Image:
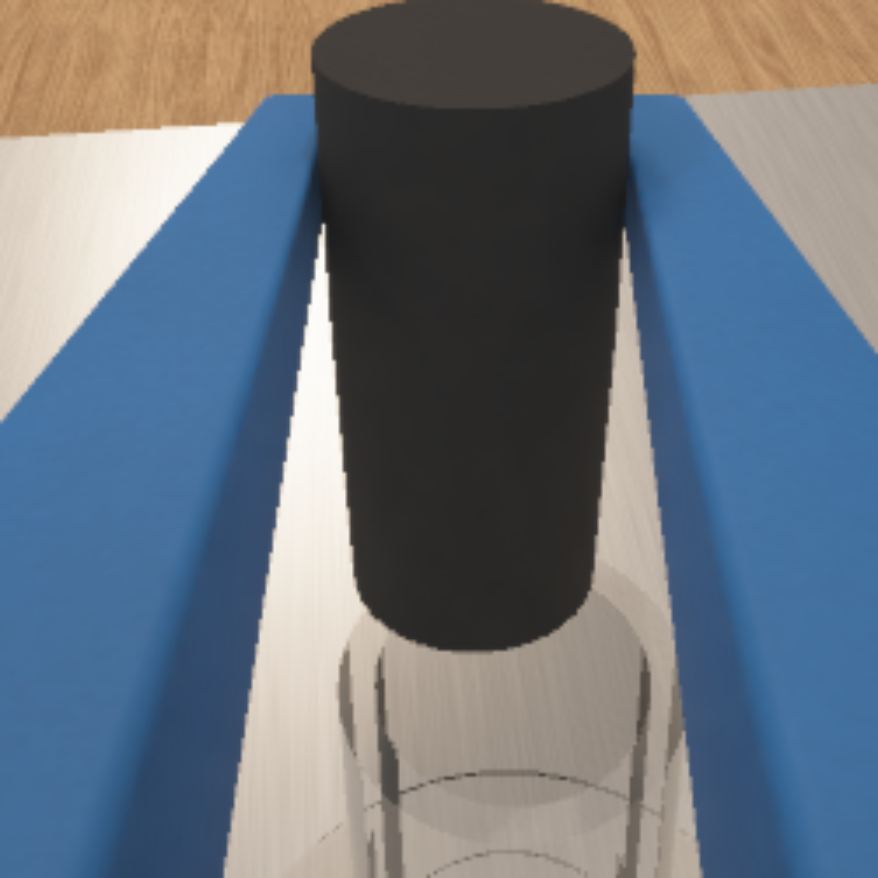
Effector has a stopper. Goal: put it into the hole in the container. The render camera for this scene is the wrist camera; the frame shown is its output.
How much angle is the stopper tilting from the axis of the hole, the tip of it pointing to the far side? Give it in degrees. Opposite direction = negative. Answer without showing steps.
-9
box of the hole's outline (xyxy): [376, 566, 650, 806]
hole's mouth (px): (513, 676)
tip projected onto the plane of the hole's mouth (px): (474, 630)
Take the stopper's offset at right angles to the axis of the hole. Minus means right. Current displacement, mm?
3.1 mm
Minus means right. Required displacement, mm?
-3.1 mm
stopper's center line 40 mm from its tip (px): (473, 96)
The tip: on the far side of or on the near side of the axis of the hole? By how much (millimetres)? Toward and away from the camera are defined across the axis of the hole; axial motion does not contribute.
far side, 4.3 mm
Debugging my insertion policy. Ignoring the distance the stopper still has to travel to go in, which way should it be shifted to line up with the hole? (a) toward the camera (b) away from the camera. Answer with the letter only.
a
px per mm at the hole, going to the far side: 11.0
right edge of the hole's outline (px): (650, 676)
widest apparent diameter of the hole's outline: 275 px
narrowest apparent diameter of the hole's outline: 240 px
